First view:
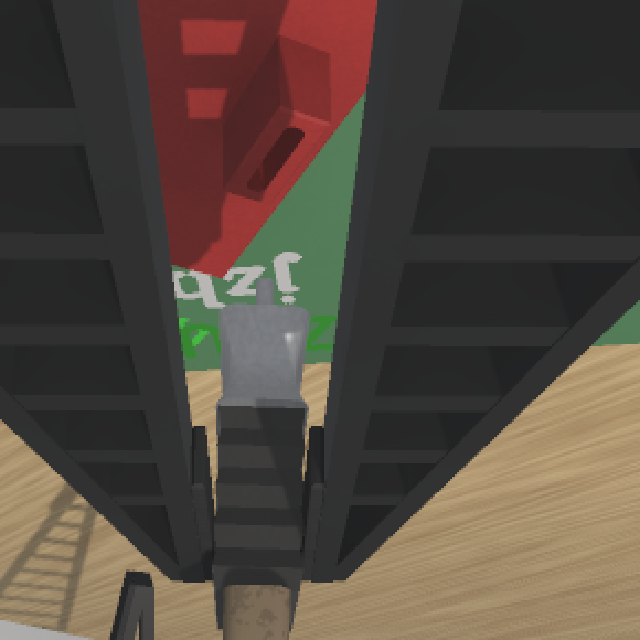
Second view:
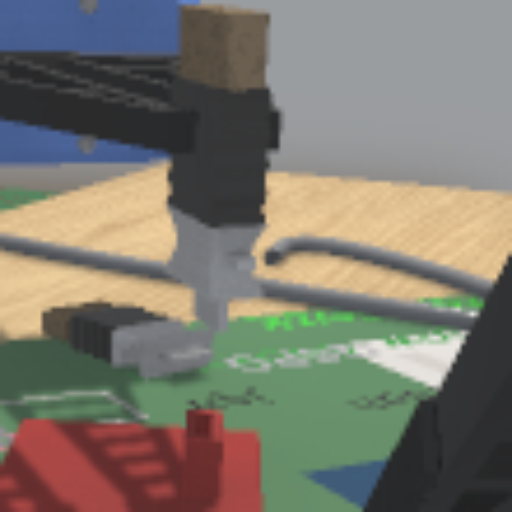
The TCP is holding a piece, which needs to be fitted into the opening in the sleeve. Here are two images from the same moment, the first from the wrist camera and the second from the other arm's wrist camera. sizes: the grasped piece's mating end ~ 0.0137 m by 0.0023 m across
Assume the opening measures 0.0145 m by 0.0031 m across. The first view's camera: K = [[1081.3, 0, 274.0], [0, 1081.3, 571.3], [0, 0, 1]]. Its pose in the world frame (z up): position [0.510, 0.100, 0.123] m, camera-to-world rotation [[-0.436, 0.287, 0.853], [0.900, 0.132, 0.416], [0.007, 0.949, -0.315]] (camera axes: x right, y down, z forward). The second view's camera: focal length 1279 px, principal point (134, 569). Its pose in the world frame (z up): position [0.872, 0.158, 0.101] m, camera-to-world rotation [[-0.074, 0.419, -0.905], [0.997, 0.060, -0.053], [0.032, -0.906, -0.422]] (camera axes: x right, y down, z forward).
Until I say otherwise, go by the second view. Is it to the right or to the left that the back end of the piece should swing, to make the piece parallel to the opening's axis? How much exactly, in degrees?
right, 1°
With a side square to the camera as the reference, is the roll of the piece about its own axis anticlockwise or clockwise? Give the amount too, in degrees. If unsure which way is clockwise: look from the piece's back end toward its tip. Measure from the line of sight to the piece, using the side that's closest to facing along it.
Can't tell exactly from this view: somewhere between 3° clockwise and 28° anticlockwise. A closer look or another angle would help.
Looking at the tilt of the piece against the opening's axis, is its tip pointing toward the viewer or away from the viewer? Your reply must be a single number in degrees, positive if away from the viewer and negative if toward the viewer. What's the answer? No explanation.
2
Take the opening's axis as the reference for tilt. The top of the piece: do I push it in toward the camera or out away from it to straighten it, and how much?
Out away from the camera, 2 degrees
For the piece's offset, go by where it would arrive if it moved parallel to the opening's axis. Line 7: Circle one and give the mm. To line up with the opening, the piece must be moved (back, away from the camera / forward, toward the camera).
Back, away from the camera, 3.3 mm
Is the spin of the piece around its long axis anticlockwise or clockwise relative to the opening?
anticlockwise
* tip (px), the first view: (264, 303)
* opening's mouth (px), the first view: (274, 160)
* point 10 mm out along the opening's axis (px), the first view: (275, 220)
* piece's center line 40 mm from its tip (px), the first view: (256, 581)
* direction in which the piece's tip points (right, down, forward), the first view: [0.02, -0.96, 0.29]
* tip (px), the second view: (209, 323)
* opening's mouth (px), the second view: (204, 424)
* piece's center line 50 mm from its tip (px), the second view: (221, 45)
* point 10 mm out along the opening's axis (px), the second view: (207, 376)
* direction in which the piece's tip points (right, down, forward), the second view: [-0.02, 0.89, 0.45]
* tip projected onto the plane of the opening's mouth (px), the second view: (203, 429)
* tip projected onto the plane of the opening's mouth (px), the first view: (263, 174)
